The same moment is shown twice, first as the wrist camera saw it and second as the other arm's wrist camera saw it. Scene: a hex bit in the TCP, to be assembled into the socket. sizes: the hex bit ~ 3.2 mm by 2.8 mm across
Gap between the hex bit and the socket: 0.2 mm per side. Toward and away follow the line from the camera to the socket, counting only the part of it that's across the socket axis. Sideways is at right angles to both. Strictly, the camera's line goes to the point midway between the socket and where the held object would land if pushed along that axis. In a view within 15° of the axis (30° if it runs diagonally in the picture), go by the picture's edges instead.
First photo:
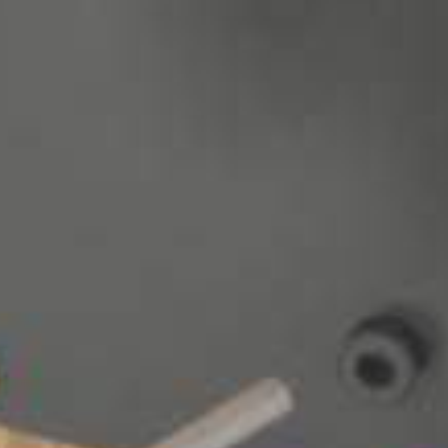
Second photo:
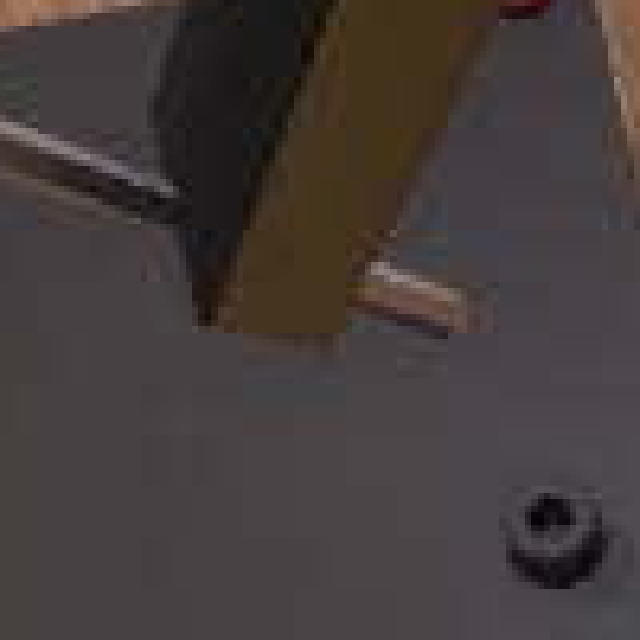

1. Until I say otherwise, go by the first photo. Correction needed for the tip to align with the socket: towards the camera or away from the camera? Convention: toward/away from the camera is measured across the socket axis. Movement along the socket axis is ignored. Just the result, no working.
Away
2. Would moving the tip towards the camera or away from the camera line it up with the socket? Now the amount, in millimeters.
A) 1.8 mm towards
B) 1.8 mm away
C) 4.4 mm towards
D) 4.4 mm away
D
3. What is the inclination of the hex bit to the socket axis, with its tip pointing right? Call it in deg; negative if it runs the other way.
24
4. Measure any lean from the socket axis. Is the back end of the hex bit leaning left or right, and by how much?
Left, 24°
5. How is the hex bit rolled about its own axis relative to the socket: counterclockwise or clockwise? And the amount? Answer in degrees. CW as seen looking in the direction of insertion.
Hard to tell from this view: somewhere between 9° counterclockwise and 39° counterclockwise. I'd look again from closer, or from another side.
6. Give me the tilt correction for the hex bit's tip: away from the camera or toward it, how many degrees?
Away from the camera, 24°
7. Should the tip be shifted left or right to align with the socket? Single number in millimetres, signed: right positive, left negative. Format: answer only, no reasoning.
5.6
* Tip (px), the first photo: (280, 393)
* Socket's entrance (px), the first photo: (374, 371)
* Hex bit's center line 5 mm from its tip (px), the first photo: (229, 423)
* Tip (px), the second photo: (450, 316)
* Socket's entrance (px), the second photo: (550, 516)
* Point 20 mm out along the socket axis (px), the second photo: (514, 349)
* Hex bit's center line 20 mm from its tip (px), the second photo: (259, 245)
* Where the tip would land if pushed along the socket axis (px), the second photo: (482, 454)
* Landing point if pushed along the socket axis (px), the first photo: (340, 299)
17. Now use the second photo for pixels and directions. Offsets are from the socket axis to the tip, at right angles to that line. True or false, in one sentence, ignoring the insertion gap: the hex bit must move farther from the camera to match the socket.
False, it must not move farther from the camera.
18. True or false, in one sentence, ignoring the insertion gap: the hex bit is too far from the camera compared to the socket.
True, it is too far from the camera.
